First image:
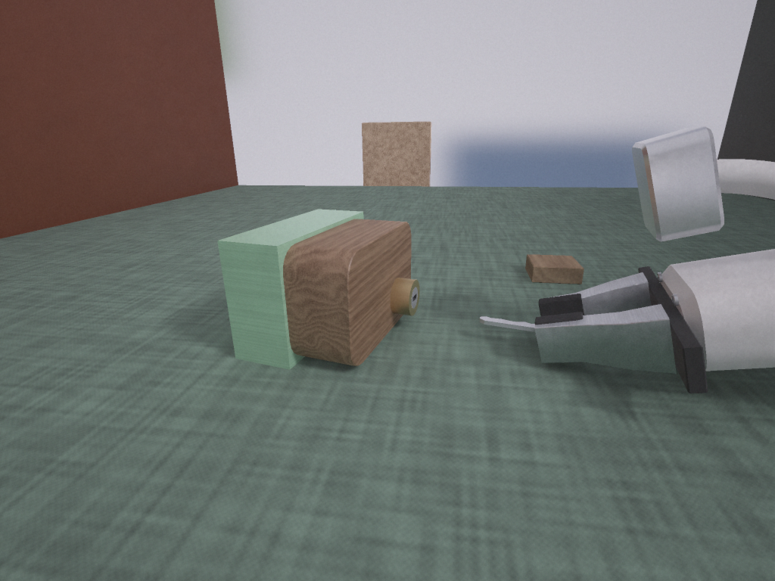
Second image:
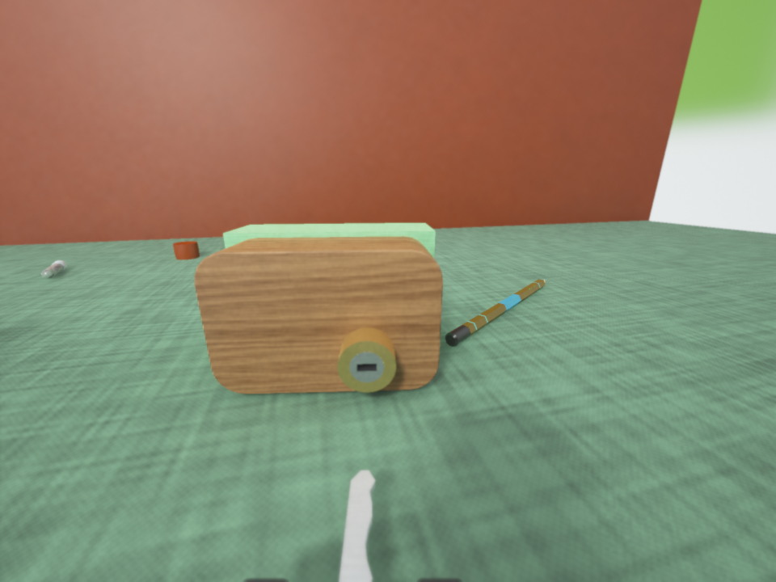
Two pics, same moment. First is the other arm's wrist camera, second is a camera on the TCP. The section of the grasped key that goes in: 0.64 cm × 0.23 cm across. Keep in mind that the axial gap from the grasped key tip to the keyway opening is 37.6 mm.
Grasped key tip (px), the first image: (479, 319)
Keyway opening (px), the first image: (414, 297)
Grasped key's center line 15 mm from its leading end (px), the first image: (507, 323)
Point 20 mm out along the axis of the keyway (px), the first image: (448, 302)
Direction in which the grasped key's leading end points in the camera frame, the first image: [-0.93, -0.12, 0.36]
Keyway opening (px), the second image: (366, 367)
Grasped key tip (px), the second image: (364, 473)
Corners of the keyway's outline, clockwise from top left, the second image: (356, 364), (376, 363), (376, 370), (357, 371)
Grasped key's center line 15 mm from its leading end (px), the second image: (360, 533)
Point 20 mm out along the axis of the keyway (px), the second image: (364, 403)
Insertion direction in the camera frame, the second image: [-0.03, -0.31, 0.95]
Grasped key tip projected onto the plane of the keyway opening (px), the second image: (368, 386)
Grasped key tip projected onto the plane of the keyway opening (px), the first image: (414, 310)

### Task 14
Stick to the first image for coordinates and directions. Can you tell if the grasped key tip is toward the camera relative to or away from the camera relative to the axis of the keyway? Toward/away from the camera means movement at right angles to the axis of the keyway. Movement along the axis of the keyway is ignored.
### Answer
Away

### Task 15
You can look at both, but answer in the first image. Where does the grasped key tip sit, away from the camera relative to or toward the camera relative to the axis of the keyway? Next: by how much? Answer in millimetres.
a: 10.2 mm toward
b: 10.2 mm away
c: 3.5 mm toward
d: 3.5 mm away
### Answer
d

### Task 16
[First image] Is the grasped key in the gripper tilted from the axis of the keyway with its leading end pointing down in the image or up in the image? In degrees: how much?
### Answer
Up, 1 deg

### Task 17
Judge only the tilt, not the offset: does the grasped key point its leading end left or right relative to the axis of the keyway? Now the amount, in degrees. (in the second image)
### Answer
Right, 1 deg

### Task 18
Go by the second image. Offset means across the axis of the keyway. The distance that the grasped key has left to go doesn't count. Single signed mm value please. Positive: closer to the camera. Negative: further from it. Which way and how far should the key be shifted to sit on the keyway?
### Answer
8.0
